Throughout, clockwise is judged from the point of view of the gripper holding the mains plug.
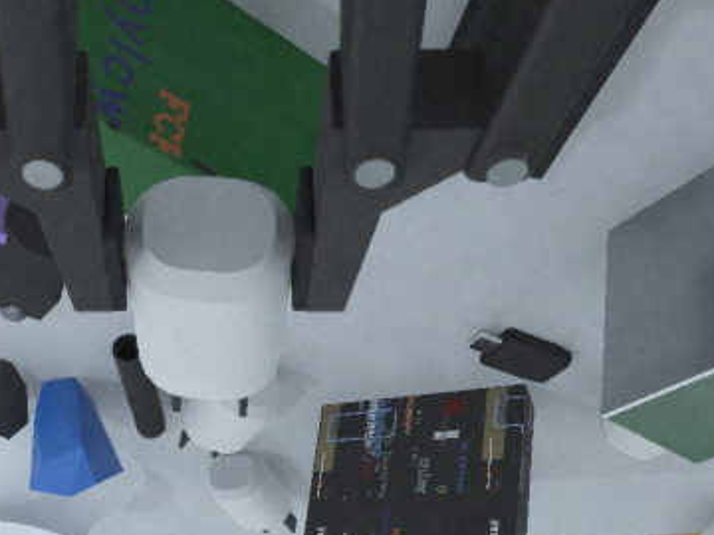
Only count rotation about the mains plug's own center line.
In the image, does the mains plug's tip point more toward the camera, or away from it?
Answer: Away
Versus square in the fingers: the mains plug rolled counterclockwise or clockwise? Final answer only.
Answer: Clockwise
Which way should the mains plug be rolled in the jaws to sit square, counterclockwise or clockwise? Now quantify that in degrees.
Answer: 5° counterclockwise
